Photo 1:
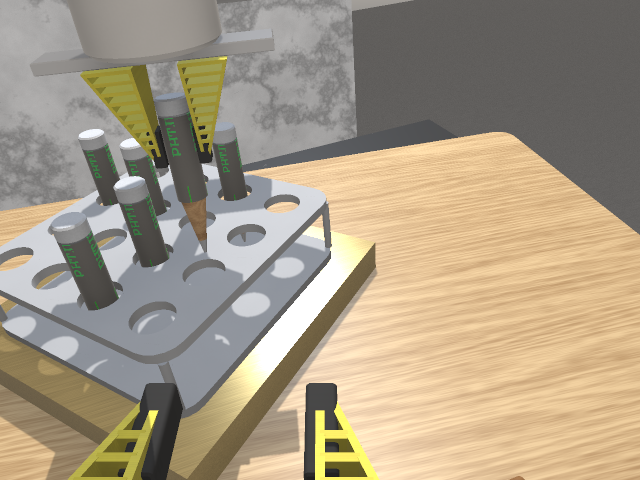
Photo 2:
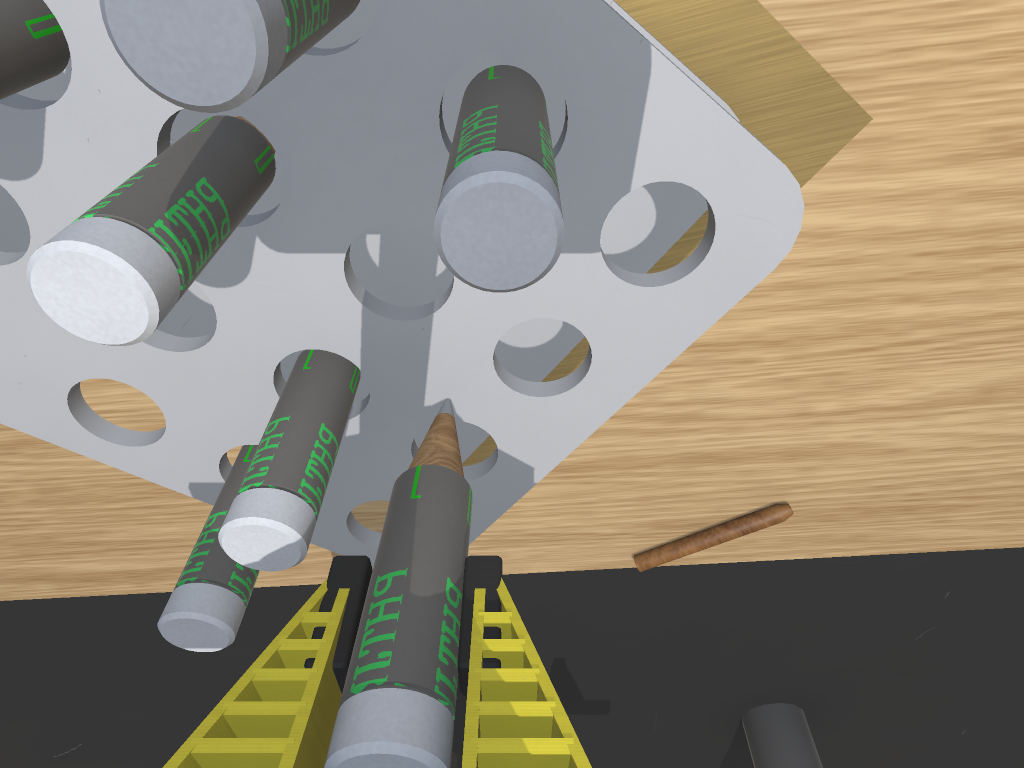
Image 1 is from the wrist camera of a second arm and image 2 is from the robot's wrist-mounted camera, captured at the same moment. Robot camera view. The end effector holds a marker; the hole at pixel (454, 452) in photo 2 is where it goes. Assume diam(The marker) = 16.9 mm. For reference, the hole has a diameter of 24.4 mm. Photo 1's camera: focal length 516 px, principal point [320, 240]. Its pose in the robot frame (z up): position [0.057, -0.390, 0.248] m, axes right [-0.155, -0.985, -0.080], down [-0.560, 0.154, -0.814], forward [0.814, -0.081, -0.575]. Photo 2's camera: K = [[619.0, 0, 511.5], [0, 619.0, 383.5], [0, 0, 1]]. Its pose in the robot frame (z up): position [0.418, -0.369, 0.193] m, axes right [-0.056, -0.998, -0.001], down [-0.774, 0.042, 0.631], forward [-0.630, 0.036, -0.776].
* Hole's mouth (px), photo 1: [203, 272]
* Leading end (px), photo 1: [205, 251]
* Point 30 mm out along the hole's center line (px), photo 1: [192, 228]
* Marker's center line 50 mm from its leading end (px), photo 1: [187, 173]
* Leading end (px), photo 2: [448, 401]
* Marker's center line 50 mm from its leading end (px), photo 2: [424, 545]
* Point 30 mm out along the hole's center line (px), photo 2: [445, 541]
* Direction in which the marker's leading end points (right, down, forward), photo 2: [0.00, -0.53, 0.85]
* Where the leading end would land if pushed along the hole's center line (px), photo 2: [448, 400]
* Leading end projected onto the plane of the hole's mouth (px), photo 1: [205, 252]

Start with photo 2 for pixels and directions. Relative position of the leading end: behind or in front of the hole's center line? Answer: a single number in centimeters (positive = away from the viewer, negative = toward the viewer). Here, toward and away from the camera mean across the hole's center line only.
-1.90

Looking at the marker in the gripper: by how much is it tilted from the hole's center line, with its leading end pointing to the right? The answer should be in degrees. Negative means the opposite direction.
1

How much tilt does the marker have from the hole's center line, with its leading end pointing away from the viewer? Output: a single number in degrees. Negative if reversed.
7

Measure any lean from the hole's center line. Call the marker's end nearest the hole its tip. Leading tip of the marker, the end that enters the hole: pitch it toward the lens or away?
Toward the lens

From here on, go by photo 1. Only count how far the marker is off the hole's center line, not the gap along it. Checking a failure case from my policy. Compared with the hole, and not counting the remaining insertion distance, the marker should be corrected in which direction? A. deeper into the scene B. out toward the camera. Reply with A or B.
B

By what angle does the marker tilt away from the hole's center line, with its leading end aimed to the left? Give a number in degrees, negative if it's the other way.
2

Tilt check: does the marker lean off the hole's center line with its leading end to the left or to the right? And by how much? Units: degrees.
Left, 2 deg
